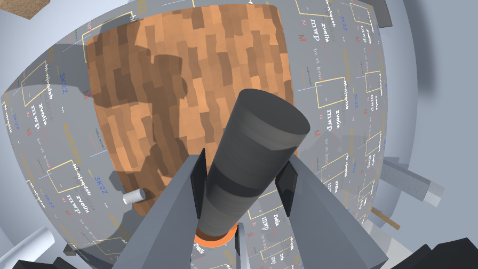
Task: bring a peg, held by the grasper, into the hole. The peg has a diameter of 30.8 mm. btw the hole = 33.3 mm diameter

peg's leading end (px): [213, 217]
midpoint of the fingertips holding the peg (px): [241, 167]
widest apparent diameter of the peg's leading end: 40 px
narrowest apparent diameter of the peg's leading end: 34 px
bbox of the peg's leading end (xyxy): [193, 200, 232, 236]
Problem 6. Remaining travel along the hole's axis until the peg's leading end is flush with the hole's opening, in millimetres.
Hard to tell from nearly end-on: roughly 0 to 15 mm. A side view would help.
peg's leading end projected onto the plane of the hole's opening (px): [213, 218]
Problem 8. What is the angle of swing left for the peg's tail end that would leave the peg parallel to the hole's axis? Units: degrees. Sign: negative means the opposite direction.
14
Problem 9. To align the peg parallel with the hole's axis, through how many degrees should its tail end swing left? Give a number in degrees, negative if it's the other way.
14
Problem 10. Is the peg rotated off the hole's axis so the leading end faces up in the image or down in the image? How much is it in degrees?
down, 18 deg
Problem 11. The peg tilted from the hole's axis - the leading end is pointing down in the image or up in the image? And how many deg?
down, 18 deg
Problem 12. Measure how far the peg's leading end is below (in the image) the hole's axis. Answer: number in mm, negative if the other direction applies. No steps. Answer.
-2.4
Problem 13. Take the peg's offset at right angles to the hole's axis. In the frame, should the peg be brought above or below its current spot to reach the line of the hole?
Below
